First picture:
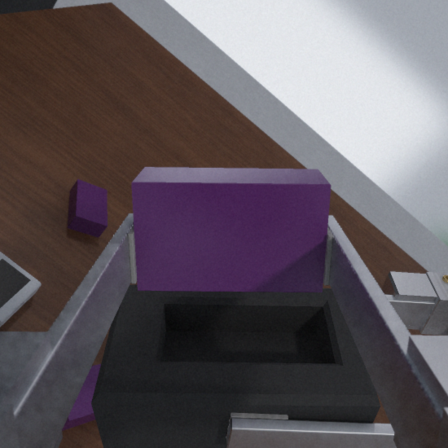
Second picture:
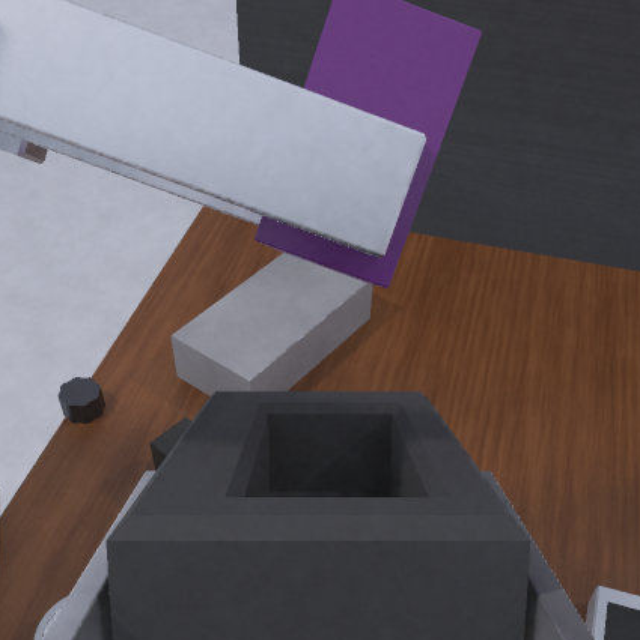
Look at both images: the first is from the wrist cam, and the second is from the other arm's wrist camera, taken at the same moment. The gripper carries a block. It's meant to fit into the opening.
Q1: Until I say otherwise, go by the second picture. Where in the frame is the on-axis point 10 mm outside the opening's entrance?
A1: (333, 381)
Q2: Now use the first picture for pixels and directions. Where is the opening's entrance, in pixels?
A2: (245, 328)
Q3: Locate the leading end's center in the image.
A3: (230, 277)
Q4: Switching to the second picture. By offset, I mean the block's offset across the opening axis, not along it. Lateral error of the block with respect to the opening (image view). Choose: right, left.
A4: Left
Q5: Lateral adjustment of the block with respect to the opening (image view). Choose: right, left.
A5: Right
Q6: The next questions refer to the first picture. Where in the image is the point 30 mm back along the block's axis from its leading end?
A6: (231, 191)
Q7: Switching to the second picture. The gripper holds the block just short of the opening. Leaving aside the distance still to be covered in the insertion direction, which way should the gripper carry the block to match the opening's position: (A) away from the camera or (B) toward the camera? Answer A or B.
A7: B
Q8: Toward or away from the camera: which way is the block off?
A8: Away from the camera
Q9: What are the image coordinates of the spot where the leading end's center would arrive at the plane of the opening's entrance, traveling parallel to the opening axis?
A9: (323, 430)
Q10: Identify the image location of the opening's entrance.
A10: (333, 438)
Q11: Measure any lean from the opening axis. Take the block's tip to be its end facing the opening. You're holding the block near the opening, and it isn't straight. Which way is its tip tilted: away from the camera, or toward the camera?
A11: toward
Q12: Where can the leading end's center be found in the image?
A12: (323, 266)
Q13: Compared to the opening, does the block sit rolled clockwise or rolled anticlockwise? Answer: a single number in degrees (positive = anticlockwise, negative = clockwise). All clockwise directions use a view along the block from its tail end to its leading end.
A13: -1
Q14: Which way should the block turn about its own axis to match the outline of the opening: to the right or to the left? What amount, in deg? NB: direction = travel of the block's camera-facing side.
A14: Right, 1°
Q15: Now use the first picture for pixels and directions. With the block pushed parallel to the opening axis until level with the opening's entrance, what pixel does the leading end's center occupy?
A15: (227, 332)
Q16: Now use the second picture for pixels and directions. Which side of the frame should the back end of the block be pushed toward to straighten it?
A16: Left
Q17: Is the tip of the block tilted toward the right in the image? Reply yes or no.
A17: no
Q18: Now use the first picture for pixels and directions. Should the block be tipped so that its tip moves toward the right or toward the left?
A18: Its tip should move toward the left.
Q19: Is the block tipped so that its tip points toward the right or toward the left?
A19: Its tip points toward the right.
